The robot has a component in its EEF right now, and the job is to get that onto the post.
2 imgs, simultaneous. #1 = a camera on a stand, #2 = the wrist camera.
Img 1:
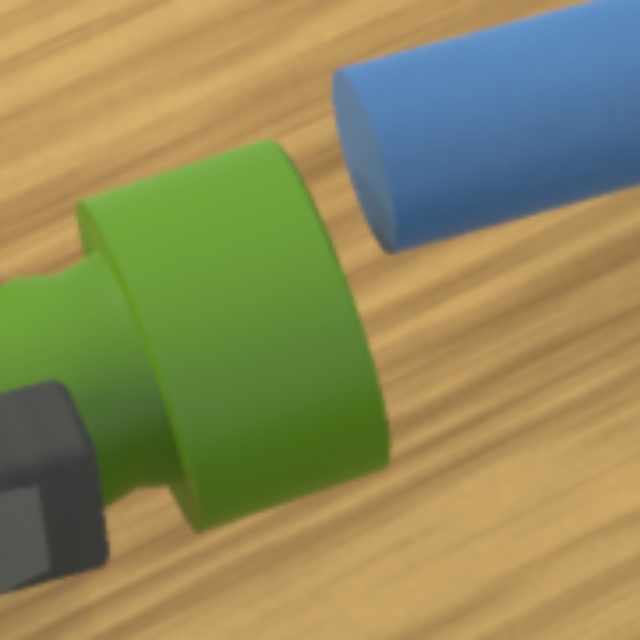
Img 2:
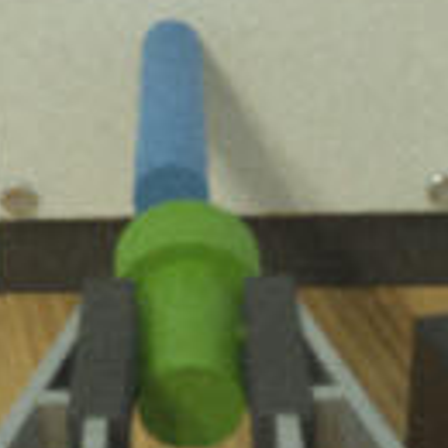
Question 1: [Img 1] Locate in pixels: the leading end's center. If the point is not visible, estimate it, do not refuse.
(330, 303)
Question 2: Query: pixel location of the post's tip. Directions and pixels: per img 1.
(363, 162)
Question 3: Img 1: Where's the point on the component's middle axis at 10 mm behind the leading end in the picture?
(153, 363)
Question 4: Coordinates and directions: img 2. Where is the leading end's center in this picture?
(186, 260)
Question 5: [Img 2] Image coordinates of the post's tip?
(171, 199)
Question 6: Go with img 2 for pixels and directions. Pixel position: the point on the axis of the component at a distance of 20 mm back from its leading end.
(189, 348)
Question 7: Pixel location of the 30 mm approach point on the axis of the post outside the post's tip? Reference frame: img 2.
(171, 316)
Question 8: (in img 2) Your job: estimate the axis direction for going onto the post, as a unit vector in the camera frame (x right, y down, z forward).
[-0.01, -0.42, 0.91]
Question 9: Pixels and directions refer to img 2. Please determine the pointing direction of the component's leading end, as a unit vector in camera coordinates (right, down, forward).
[-0.02, -0.48, 0.88]
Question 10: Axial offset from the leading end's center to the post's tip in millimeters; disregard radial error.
3 mm
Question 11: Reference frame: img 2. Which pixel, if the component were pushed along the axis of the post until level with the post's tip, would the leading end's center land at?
(186, 248)
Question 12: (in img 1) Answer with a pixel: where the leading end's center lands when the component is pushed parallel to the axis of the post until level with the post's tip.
(388, 287)
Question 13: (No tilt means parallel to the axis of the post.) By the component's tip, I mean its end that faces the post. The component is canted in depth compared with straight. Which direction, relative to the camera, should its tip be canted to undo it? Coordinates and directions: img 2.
Away from the camera
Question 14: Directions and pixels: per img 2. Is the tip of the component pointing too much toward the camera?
Yes
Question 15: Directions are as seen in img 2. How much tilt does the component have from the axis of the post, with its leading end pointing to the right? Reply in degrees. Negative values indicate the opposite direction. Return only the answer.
0
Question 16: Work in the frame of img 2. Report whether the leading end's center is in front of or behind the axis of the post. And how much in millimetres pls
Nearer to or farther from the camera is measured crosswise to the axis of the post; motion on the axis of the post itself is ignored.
7 mm behind
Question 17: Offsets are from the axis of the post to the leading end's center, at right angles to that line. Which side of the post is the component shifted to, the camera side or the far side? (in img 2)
The far side, 7 mm.
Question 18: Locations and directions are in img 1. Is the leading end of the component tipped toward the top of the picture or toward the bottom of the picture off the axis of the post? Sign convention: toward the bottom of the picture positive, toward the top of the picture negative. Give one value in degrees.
-3
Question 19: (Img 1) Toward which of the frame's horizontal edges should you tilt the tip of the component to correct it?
Toward the bottom edge
